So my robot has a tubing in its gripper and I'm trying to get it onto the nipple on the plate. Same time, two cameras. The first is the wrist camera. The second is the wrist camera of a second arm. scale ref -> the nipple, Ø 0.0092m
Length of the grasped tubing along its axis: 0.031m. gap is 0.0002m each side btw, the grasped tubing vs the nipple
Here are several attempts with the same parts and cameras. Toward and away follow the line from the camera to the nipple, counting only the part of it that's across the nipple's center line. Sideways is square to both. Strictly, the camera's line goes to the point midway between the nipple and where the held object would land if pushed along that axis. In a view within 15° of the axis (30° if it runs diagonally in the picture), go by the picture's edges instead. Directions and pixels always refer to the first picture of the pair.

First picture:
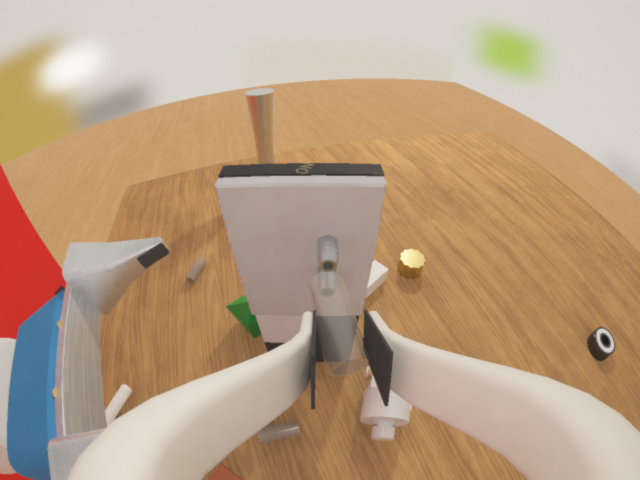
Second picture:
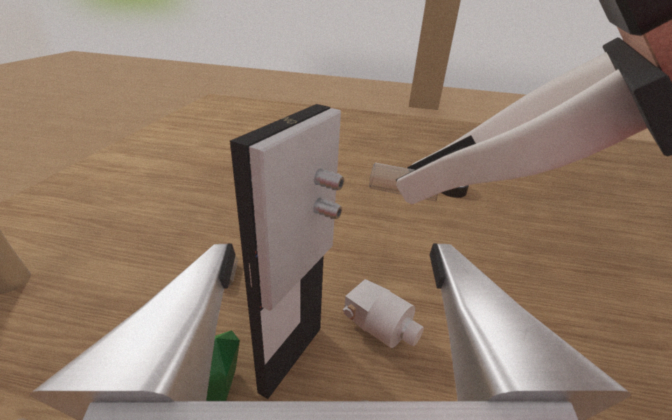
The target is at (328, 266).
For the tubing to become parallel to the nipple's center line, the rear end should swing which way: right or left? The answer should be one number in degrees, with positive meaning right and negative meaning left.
-12

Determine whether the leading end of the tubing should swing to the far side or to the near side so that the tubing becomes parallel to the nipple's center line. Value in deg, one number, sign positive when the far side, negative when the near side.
1

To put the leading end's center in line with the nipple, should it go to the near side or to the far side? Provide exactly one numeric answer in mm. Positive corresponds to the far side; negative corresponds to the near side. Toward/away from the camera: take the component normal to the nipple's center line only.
10.5

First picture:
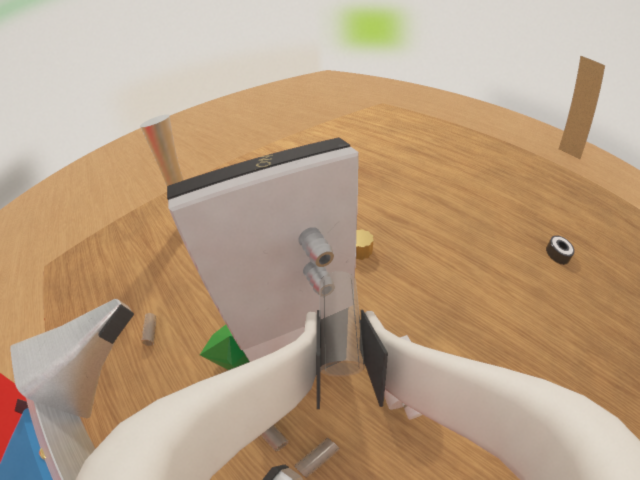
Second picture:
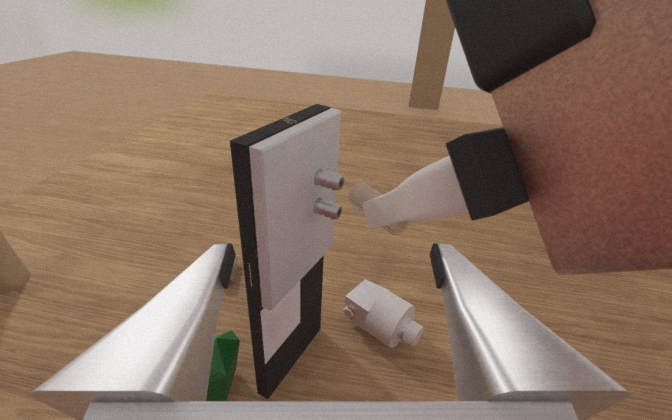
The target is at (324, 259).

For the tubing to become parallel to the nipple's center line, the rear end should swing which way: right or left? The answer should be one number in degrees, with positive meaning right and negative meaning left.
24

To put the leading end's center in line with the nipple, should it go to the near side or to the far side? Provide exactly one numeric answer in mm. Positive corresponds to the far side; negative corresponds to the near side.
-2.3

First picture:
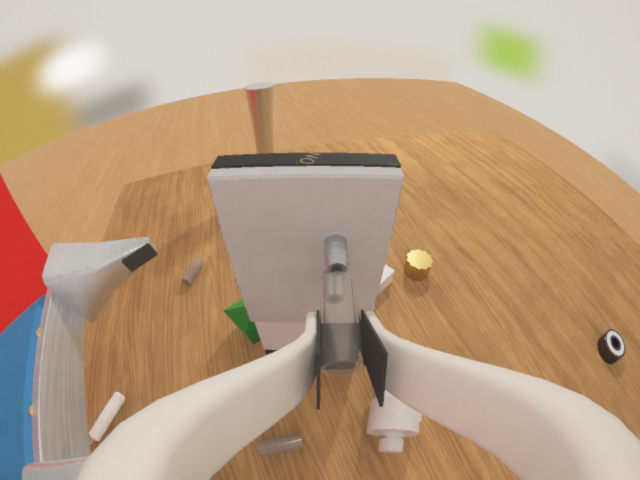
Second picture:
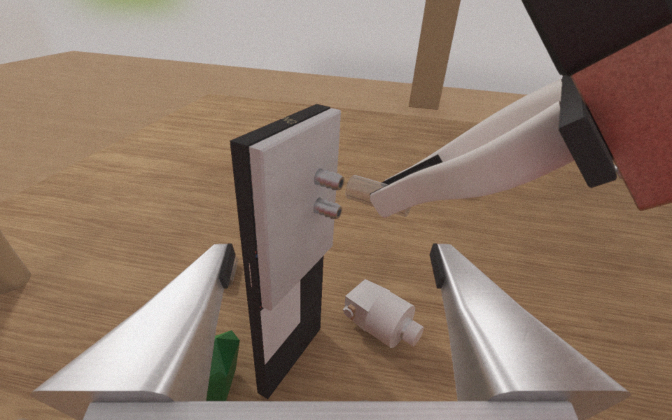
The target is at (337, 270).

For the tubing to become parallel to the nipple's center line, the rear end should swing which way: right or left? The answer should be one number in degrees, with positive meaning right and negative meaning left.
0

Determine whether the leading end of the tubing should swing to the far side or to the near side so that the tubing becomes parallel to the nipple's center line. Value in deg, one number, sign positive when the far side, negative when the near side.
0

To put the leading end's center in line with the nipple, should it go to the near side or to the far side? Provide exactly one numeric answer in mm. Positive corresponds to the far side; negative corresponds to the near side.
0.0

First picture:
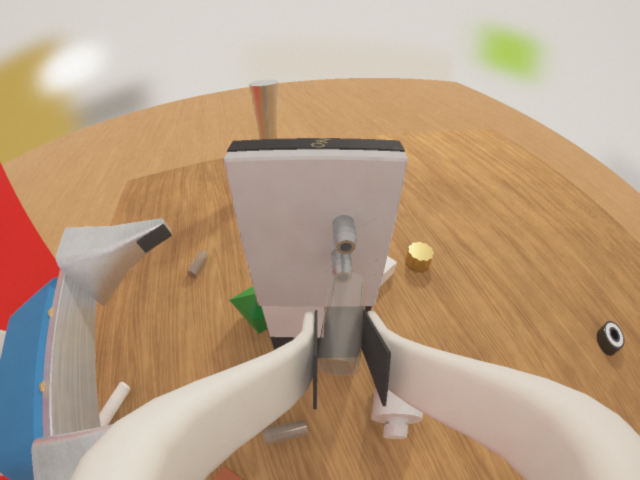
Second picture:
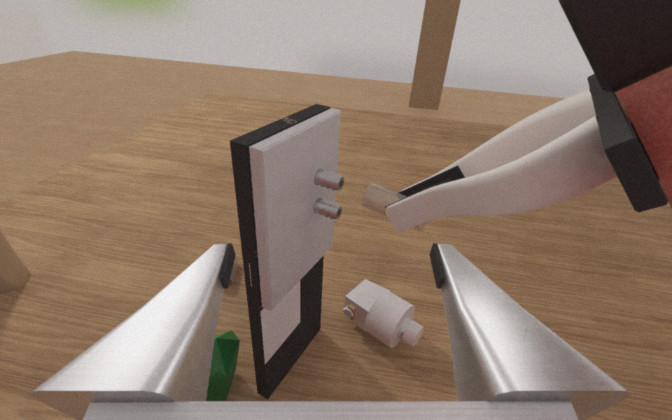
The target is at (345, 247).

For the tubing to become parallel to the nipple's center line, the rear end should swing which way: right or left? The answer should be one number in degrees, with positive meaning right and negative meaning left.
9

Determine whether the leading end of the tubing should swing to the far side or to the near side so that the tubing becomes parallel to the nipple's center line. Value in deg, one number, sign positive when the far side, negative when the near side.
-2

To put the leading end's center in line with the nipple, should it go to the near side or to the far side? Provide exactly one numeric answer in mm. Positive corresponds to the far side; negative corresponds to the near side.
-1.7

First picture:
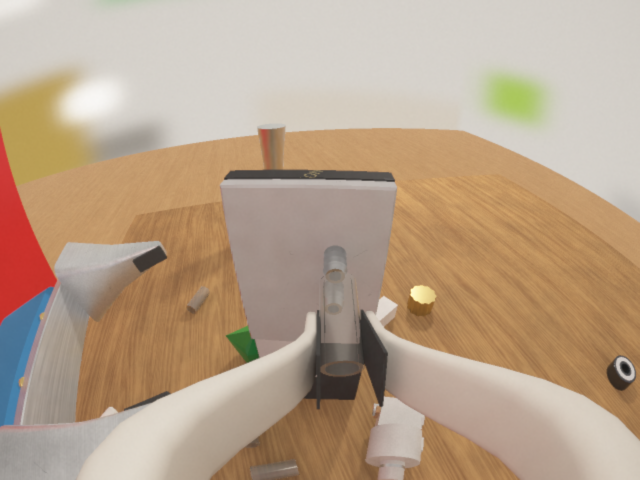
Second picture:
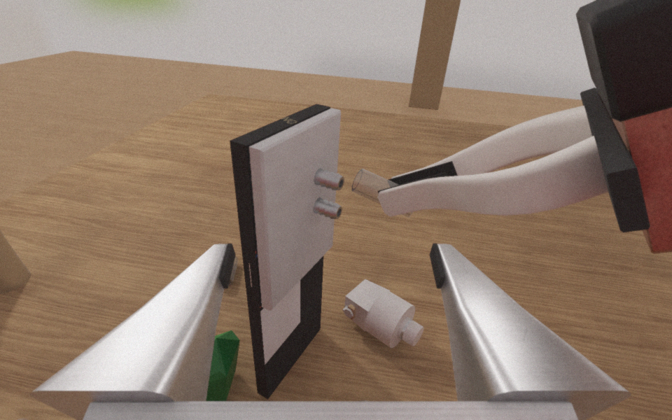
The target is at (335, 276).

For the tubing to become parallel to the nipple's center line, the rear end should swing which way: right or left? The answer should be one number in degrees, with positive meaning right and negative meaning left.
-2

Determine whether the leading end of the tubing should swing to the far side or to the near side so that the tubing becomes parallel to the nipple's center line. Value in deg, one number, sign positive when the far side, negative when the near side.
10

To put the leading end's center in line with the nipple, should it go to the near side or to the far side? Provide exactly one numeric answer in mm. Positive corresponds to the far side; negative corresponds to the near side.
4.3

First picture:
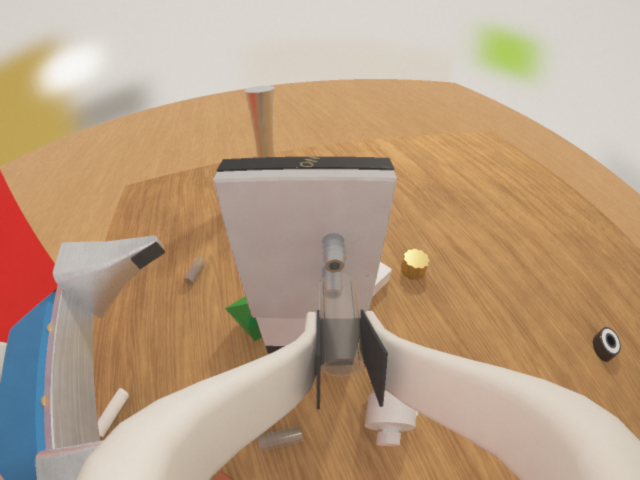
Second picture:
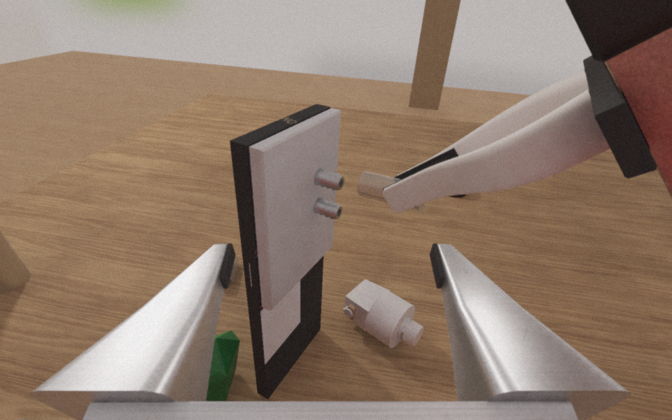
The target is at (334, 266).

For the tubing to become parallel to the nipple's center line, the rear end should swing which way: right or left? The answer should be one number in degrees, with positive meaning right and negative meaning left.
-1

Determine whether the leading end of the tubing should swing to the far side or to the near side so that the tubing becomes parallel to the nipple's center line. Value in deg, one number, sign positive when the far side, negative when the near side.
-3

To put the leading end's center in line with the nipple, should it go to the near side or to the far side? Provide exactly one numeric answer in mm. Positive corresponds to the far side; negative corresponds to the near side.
3.5
